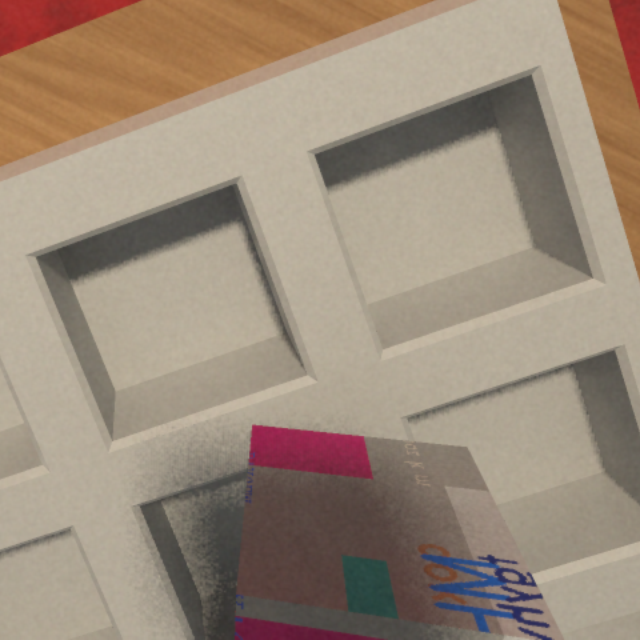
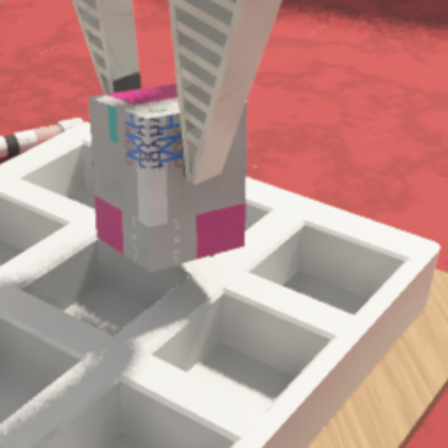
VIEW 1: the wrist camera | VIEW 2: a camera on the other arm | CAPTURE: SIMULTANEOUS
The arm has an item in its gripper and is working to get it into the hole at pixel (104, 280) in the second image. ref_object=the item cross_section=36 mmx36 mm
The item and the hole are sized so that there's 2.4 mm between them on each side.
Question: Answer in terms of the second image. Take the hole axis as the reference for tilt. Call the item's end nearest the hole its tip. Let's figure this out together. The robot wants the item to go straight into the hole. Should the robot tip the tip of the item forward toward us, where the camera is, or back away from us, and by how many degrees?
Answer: Back away from us, 11 degrees.

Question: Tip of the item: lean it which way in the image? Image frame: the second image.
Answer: Left

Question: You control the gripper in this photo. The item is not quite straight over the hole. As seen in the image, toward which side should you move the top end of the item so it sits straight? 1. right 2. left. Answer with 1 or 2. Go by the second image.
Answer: 1

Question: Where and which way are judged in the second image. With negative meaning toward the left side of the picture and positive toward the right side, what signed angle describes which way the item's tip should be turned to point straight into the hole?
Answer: -2°

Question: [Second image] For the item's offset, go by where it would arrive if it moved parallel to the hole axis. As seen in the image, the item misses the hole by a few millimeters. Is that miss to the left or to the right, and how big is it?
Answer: To the right, 22 mm

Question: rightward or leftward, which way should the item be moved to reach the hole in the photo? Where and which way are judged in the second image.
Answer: leftward

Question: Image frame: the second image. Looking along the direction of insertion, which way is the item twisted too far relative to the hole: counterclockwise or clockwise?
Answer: clockwise

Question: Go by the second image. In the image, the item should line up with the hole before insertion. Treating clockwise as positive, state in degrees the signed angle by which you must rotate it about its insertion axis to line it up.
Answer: -21°
